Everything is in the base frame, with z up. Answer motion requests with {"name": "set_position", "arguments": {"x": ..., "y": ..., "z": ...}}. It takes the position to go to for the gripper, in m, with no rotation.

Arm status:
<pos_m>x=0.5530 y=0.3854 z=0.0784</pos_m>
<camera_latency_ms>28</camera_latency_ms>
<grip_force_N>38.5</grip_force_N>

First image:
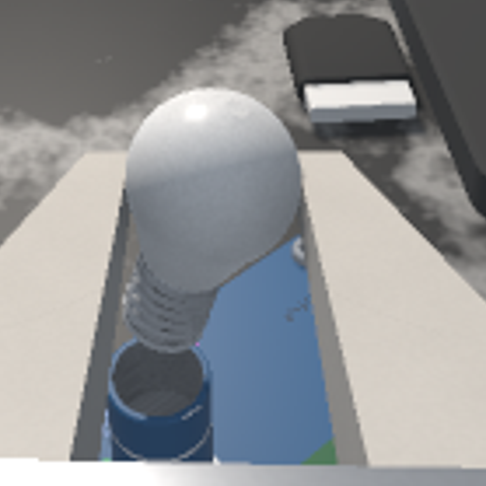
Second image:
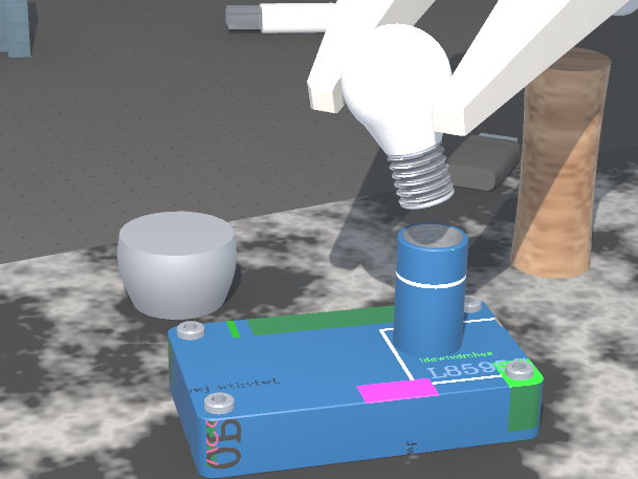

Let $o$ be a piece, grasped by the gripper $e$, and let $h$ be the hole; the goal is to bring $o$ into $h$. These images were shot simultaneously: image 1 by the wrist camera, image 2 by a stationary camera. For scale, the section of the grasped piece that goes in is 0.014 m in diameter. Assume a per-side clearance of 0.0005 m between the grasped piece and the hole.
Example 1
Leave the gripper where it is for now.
{"name": "set_position", "arguments": {"x": 0.5530, "y": 0.3854, "z": 0.0784}}
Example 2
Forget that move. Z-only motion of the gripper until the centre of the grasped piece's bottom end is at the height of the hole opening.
{"name": "set_position", "arguments": {"x": 0.5530, "y": 0.3854, "z": 0.0680}}
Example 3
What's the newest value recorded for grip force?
38.5 N
